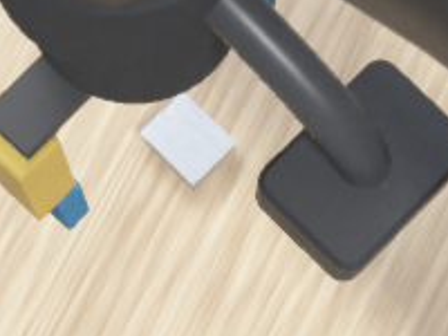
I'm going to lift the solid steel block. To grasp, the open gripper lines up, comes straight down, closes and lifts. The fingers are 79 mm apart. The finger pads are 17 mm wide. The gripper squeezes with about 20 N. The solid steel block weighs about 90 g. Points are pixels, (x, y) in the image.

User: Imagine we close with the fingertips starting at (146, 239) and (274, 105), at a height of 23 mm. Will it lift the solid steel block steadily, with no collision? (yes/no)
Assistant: no
